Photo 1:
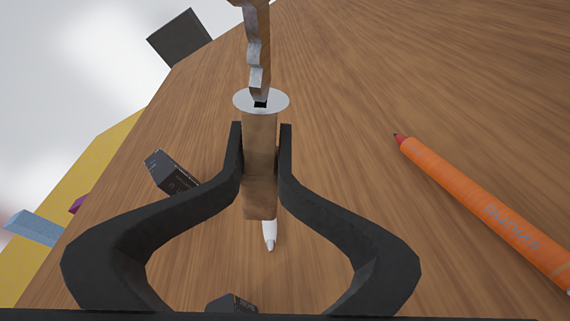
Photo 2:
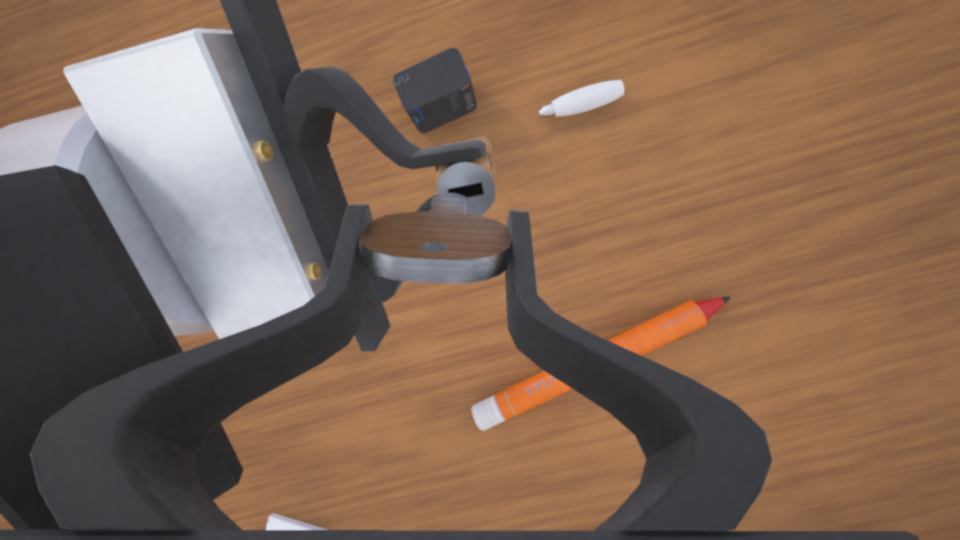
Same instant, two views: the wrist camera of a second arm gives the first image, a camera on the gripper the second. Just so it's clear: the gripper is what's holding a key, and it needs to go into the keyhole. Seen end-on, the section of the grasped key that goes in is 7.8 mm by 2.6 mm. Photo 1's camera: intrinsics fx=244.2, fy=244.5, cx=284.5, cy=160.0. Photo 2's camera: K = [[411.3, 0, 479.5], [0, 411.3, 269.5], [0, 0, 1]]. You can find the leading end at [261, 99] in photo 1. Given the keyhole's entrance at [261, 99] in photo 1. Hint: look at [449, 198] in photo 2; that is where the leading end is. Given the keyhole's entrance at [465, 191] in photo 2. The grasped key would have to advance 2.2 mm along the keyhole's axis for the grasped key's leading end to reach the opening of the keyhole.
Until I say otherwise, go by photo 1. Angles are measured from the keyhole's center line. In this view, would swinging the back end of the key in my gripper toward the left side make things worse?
Yes
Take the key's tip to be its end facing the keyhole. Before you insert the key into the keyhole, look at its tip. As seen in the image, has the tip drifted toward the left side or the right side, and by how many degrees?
The right side, 3 degrees
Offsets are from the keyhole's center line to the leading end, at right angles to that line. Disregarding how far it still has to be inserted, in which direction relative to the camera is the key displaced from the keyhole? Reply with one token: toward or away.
toward
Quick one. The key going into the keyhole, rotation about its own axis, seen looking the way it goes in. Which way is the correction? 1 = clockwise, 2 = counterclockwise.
2
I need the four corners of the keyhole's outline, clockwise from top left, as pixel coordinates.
[256, 91], [268, 92], [266, 108], [253, 107]
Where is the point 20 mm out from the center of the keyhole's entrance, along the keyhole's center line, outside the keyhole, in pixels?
[261, 3]
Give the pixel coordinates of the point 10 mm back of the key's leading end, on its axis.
[258, 53]
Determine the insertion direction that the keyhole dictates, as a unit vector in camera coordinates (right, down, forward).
[-0.07, 0.74, 0.67]
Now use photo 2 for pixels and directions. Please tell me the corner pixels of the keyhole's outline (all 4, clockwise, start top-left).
[447, 189], [481, 182], [484, 194], [450, 201]
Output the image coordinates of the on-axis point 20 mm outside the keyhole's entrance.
[465, 220]
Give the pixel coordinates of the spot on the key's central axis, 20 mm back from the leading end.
[442, 224]
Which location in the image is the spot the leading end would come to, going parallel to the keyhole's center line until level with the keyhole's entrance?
[450, 195]
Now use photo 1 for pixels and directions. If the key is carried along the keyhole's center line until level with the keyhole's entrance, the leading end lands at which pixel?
[261, 107]
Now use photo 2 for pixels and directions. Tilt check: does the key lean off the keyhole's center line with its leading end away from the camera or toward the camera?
Away
